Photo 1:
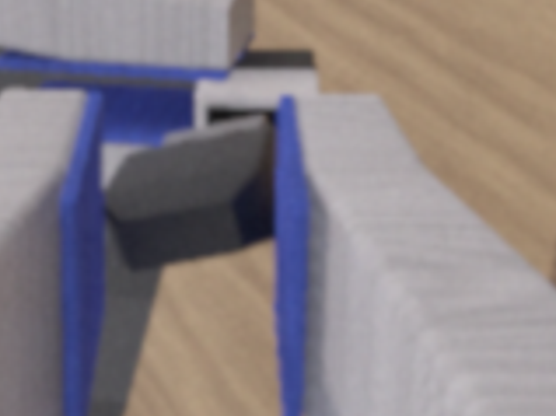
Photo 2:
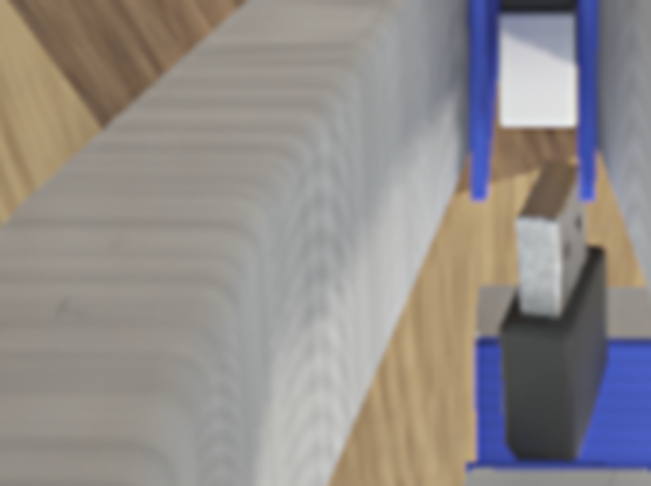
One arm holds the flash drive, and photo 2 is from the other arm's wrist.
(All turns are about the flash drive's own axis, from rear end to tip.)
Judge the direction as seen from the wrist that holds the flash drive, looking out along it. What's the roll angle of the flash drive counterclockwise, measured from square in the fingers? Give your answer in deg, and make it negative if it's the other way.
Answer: 14
